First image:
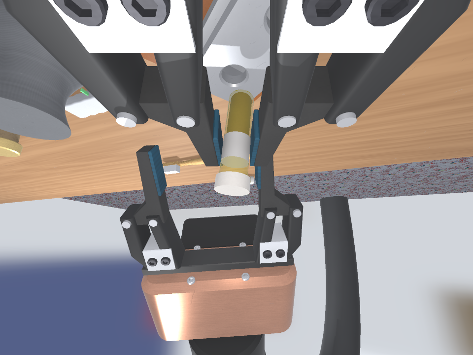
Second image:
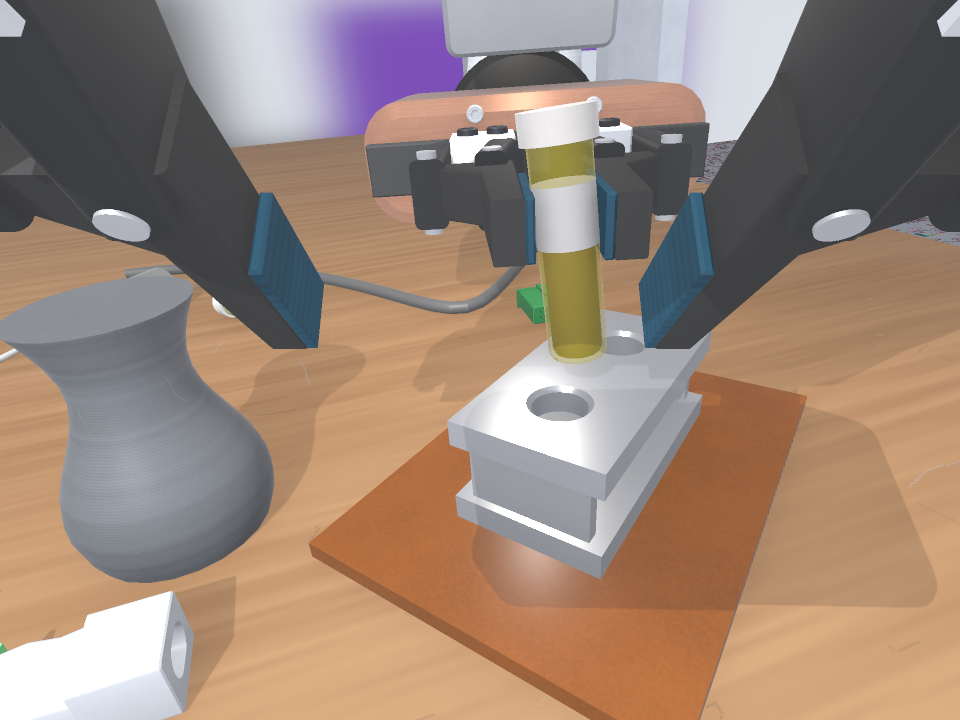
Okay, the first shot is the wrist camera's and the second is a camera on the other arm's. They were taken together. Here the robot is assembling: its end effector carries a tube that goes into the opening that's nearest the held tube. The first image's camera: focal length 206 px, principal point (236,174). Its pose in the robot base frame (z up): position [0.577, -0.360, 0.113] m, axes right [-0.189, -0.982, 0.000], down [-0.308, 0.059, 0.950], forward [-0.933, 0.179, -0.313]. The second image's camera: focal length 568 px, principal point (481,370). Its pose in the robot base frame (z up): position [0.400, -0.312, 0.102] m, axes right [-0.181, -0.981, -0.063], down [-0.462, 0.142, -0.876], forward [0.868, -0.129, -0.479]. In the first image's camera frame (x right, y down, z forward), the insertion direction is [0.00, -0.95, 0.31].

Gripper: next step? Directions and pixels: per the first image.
Tilt the tube's tail end 5 deg right and 3 deg away from the camera, pivoting on its tip. Move the tube 3.6 mm left. Then slide it straight in.
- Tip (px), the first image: (241,97)
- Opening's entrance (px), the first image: (234,76)
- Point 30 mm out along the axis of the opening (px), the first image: (233,131)
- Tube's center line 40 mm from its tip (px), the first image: (233,177)
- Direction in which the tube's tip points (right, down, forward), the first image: [0.09, -0.93, 0.36]
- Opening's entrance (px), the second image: (559,402)
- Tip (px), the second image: (578,352)
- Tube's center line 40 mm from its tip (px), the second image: (558,142)
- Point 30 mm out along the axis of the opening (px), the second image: (560,266)
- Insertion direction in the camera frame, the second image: [0.06, 0.88, 0.48]
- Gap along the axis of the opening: 11.9 mm
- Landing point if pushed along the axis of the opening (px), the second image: (577,402)
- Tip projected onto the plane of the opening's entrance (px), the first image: (241,77)

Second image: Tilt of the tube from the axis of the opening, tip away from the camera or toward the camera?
Toward
